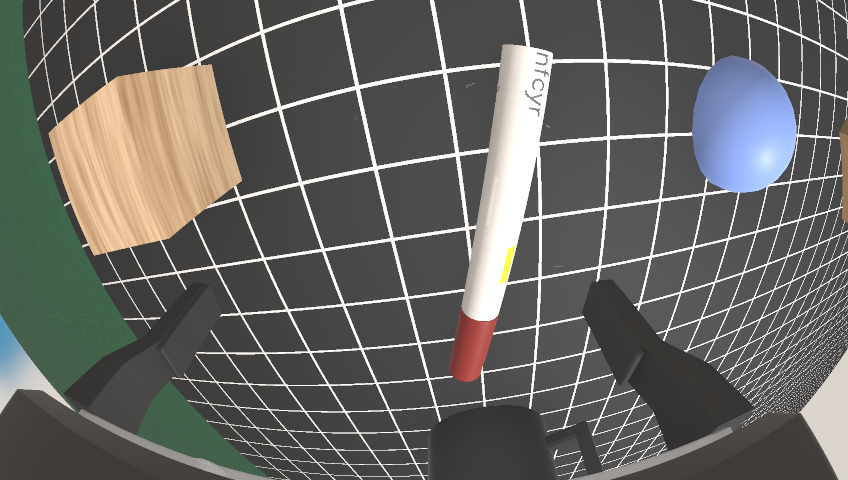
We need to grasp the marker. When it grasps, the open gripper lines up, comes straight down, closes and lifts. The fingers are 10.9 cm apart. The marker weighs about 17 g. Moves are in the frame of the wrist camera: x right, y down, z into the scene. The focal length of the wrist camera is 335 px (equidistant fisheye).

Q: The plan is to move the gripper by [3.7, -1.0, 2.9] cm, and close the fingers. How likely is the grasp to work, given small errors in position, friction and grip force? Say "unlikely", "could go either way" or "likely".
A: unlikely

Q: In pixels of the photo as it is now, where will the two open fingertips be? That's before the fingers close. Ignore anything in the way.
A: [350, 263] and [632, 256]

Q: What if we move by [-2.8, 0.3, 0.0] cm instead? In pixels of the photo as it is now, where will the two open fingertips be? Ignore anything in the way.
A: [156, 302] and [490, 313]
